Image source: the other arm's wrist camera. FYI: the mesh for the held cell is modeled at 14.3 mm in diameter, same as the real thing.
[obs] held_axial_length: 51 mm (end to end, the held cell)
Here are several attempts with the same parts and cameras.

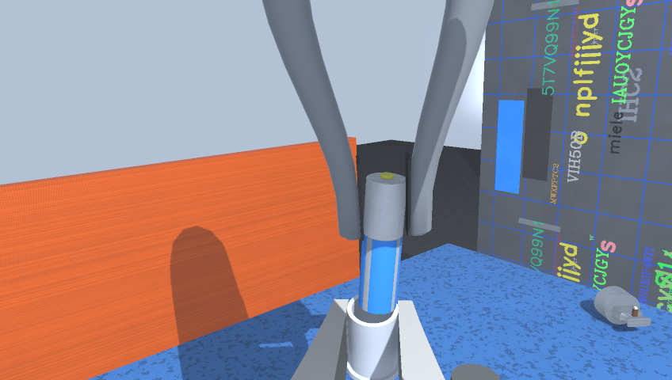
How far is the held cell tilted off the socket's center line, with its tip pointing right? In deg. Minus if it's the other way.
-4

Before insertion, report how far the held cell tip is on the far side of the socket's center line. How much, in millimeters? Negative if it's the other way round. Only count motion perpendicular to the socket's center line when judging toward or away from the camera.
0.6

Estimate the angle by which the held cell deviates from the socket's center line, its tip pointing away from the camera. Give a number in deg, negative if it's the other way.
-10
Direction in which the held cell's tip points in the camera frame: [-0.04, 0.95, 0.31]

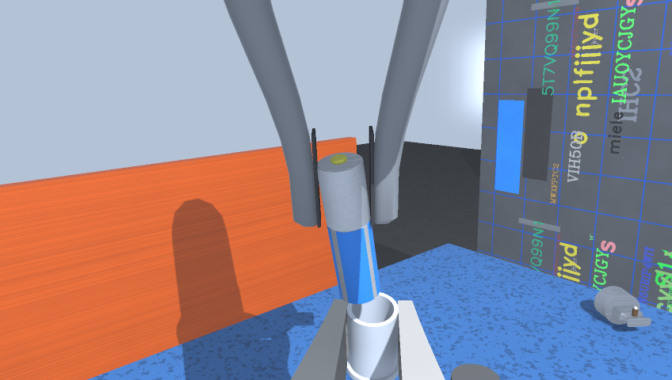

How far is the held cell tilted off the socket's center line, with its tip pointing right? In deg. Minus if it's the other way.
6

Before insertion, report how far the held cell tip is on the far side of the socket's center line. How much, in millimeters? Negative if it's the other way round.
-7.7

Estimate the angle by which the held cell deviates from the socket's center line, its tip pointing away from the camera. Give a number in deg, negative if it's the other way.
0
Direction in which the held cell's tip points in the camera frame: [0.15, 0.88, 0.46]

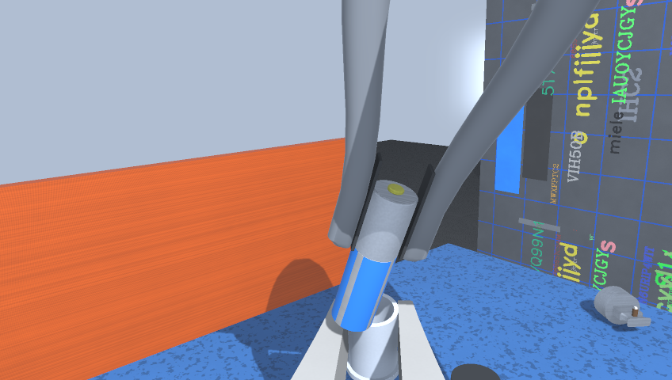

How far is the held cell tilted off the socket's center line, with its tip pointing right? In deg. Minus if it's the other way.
-16

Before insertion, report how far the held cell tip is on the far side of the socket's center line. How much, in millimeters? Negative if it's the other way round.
-14.9
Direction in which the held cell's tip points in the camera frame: [-0.24, 0.86, 0.46]

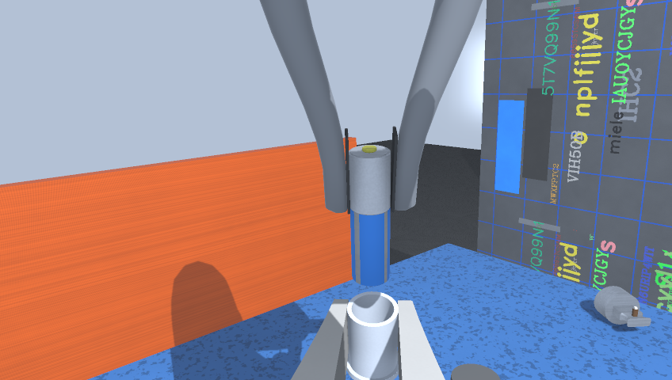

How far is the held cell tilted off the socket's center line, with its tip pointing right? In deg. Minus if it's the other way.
0

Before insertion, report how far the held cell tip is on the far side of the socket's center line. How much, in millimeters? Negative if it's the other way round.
6.1

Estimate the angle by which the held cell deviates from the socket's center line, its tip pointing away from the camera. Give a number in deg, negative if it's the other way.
-4
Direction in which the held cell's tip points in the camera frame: [0.04, 0.91, 0.40]

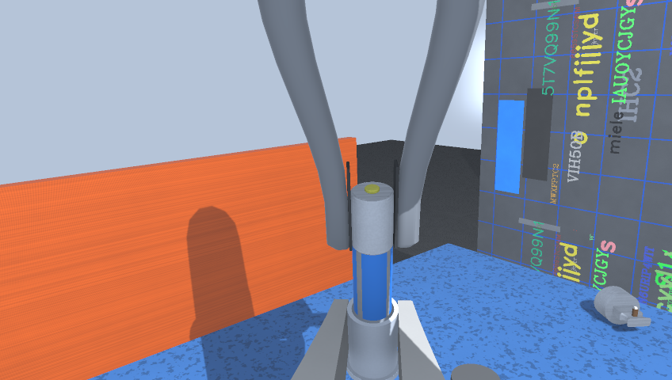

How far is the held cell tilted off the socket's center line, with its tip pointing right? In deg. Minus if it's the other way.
0

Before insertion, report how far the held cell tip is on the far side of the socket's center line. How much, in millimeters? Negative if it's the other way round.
0.0

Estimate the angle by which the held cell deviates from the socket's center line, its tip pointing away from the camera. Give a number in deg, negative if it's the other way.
0
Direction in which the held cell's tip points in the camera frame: [0.04, 0.89, 0.46]
